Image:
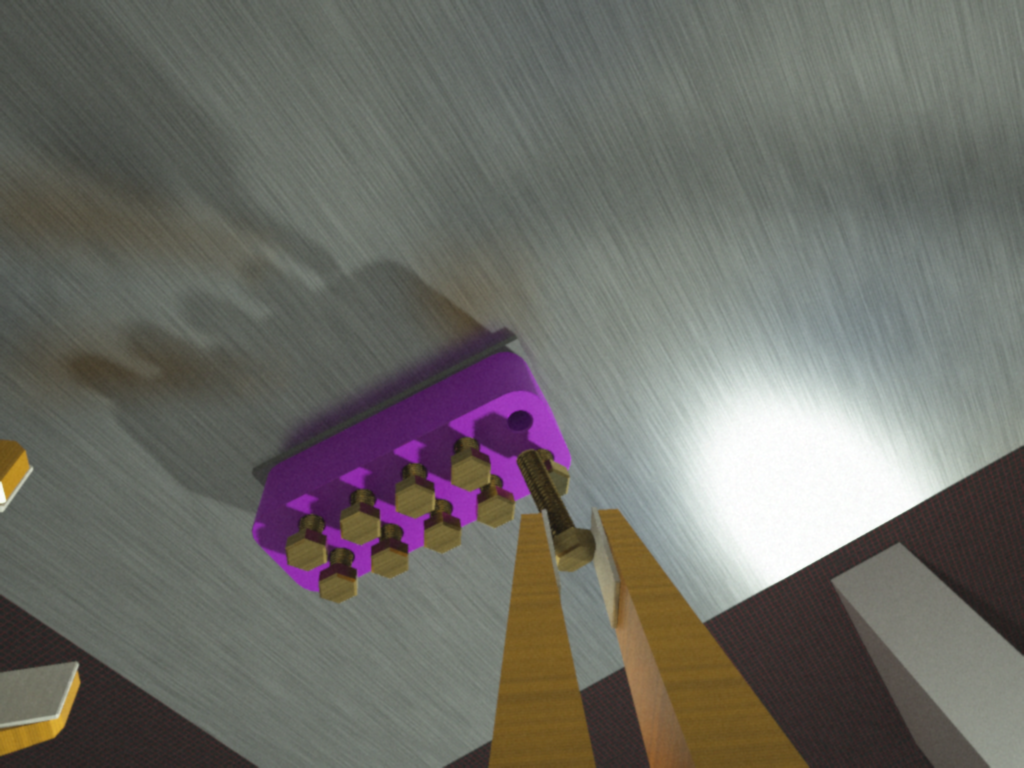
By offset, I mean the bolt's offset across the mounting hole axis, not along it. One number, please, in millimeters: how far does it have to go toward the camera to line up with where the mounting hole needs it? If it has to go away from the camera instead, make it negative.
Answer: +3.7 mm
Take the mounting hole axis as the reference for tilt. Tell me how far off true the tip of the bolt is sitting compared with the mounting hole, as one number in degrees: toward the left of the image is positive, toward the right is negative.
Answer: 6°
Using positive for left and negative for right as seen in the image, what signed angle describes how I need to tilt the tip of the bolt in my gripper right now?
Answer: -6°
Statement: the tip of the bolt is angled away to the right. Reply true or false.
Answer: false
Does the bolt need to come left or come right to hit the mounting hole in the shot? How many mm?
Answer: Right, 1.3 mm
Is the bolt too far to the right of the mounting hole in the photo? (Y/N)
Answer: N
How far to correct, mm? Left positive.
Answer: -1.3 mm
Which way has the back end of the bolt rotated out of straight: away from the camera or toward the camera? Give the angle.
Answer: Away from the camera, 16°
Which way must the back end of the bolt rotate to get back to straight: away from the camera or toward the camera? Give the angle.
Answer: Toward the camera, 16°
